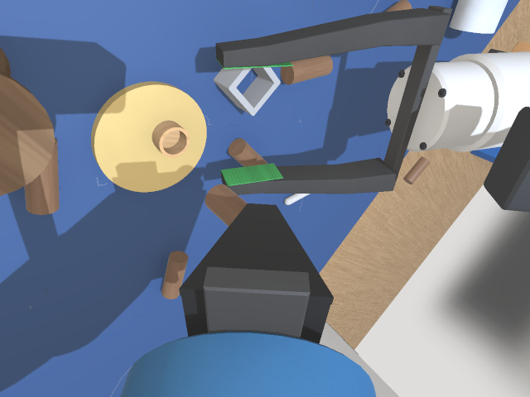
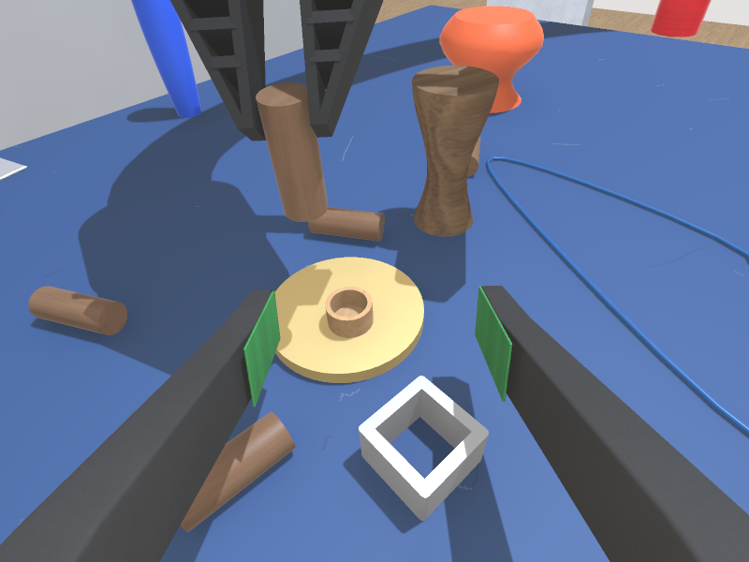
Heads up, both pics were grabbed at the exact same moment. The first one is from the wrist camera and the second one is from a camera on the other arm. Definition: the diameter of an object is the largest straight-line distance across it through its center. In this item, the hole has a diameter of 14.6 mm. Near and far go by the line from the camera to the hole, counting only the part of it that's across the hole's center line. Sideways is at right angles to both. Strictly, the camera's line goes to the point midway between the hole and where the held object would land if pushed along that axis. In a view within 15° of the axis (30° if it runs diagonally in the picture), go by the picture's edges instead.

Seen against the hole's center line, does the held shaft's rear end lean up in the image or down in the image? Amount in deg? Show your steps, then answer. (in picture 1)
Tip at [217, 196]
10 mm back along its center line: [228, 206]
If it were straight, that would be at [227, 207]
The difference has a component of 0.9 px up in the image
At about 2.08 px/mm, that's 0.9 / 2.08 = 0.4 mm
Its rear end leans asin(0.4 / 10) = 2° that way, so its tip points down in the image
So: 2° up
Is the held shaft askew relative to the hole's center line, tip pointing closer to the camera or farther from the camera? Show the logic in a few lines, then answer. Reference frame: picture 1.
Tip at [217, 196]
10 mm back along its center line: [228, 206]
If it were straight, that would be at [227, 207]
The difference has a component of 0.6 px farther from the camera
At about 1.38 px/mm, that's 0.6 / 1.38 = 0.4 mm
Its rear end leans asin(0.4 / 10) = 2° that way, so its tip points closer to the camera
So: Closer
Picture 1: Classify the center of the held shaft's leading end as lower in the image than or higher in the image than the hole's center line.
Lower
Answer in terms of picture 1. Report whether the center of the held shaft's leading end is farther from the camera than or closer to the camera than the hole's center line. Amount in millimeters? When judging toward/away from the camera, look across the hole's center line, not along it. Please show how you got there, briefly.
Picture 1: tip at [217, 196], hole at [175, 142]
Picture 2: tip at [306, 208], hole at [348, 302]
Let g be the gap along the axis, d the offset away from picture 1's camera, and s the offset downward in picture 1
s ≈ 5.6 mm
In picture 1 it looks 32.3 mm out along the axis: 0.57 g + 0.82 d - 0.02 s = 32.3
In picture 2 it looks 31.7 mm out along the axis: 0.7 g - 0.34 d + 0.63 s = 31.7
Solving: g = 44.4 mm, d = 8.6 mm
So: 8.6 mm farther
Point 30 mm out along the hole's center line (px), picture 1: [200, 166]
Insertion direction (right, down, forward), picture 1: [-0.60, -0.50, 0.62]
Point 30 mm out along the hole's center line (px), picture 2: [342, 242]
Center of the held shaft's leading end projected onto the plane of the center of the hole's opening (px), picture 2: [322, 304]
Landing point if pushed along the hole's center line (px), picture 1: [177, 158]
